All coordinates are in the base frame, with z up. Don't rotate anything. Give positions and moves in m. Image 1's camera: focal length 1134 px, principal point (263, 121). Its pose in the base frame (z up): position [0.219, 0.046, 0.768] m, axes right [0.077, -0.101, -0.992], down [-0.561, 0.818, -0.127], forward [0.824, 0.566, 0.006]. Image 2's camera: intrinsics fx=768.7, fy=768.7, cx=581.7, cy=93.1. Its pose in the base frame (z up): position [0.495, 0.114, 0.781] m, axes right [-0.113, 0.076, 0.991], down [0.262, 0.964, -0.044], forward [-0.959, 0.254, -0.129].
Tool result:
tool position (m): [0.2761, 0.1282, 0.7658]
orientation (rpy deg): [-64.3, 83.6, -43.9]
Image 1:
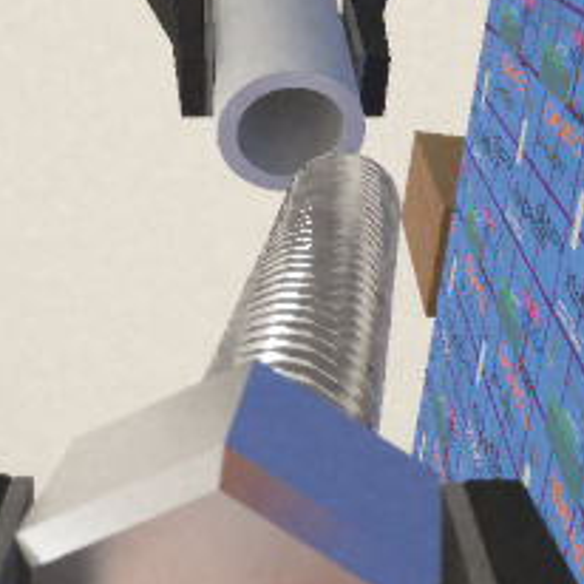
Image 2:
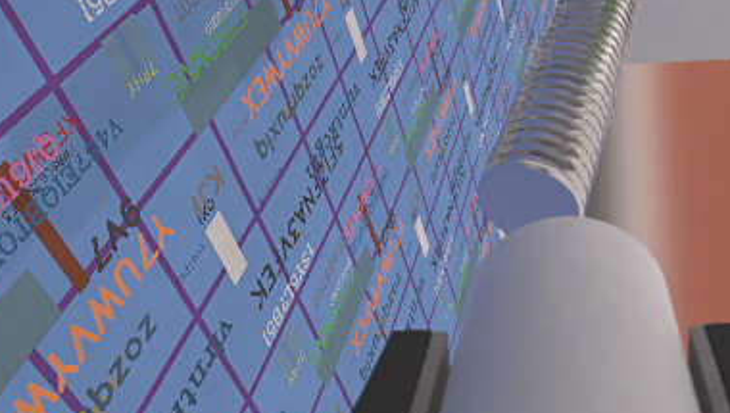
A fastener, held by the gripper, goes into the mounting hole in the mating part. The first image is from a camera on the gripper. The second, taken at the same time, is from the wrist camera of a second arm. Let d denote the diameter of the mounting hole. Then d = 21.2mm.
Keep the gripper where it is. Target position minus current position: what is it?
[0.0000, 0.0000, 0.0000]
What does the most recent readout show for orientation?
[-64.3, 83.6, -43.9]
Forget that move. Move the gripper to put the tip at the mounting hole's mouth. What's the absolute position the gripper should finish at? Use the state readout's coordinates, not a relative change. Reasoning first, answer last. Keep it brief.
Now at [0.2761, 0.1282, 0.7658]
Move by [0.0261, 0.0048, 0.0100]
x: 0.2761 + 0.0261 = 0.3022
y: 0.1282 + 0.0048 = 0.1330
z: 0.7658 + 0.0100 = 0.7758
=> [0.3022, 0.1330, 0.7758]
